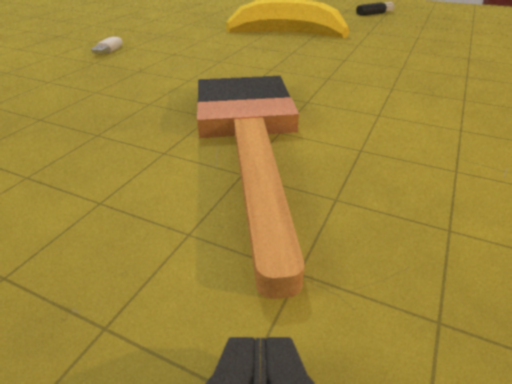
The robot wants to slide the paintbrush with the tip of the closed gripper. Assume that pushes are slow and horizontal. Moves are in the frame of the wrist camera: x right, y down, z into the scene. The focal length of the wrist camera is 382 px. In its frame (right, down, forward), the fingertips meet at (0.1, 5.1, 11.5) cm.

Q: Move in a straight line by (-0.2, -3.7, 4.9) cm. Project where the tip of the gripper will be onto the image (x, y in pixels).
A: (253, 225)

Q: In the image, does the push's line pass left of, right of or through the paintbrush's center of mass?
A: Through it

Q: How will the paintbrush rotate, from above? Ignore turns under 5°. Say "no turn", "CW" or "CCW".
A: no turn
